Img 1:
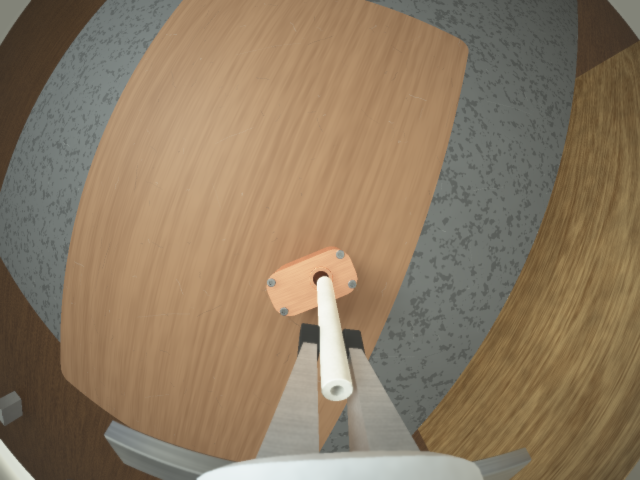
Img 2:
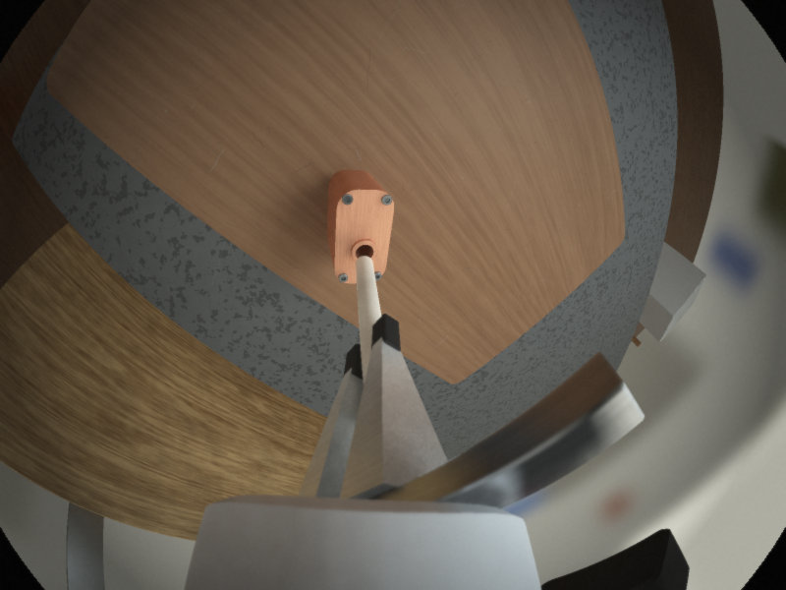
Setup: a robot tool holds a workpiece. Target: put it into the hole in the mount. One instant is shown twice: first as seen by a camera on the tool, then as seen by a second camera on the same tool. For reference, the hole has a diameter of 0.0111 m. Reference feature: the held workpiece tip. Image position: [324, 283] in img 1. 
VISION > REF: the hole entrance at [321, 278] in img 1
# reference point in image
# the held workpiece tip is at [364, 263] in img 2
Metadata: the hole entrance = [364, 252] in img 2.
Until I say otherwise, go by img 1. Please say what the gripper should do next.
Swing the workpiece's back end 9.7° toward the top of the picture, pivoting on its leading end. Shift the workpiece 2.2 mm to the left and 1.5 mm toward the top of the picture. Then push it straight in.
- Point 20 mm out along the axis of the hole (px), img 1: [321, 284]
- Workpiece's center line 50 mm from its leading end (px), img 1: [328, 318]
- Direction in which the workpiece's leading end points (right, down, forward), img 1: [-0.02, -0.18, 0.98]
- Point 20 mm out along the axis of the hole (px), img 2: [372, 270]
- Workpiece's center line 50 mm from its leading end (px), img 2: [370, 319]
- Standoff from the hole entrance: 10.0 mm
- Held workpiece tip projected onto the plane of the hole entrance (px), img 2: [360, 255]
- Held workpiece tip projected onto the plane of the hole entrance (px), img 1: [324, 281]
